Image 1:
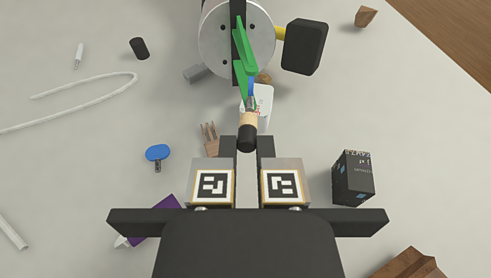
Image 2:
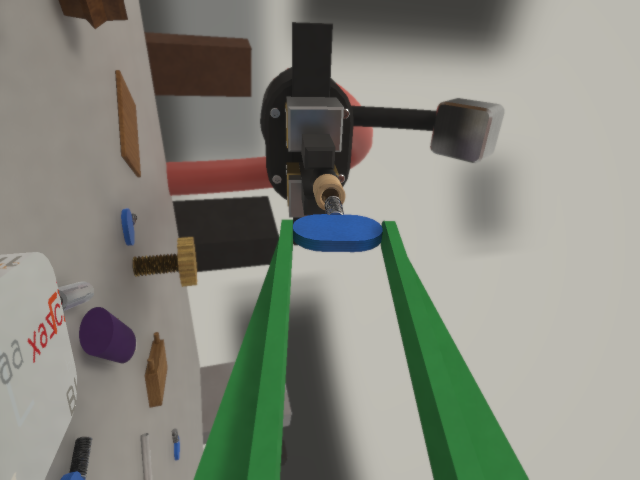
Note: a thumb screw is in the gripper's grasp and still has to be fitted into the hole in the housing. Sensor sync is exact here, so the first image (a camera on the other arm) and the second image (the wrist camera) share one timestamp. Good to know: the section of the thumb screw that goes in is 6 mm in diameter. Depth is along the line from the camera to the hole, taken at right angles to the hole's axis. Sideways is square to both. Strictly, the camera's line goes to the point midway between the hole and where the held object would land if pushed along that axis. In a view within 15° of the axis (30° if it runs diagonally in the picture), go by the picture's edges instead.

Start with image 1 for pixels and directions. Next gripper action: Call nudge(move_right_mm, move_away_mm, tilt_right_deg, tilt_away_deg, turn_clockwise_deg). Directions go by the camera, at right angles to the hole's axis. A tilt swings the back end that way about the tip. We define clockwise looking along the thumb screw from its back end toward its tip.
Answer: nudge(0.0, 0.0, 1, -5, 0)
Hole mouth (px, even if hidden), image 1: (248, 118)
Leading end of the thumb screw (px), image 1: (249, 110)
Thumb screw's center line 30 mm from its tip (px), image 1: (251, 87)
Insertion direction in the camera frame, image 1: [-0.08, 0.74, -0.67]
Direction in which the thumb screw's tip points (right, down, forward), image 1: [-0.06, 0.68, -0.73]
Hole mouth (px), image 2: (330, 197)
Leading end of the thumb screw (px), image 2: (333, 203)
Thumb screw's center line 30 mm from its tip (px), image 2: (339, 243)
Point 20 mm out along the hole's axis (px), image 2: (338, 218)
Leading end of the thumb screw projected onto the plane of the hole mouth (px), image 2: (330, 197)
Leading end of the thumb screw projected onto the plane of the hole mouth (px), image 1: (248, 118)
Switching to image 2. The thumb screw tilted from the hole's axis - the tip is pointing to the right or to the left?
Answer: Right
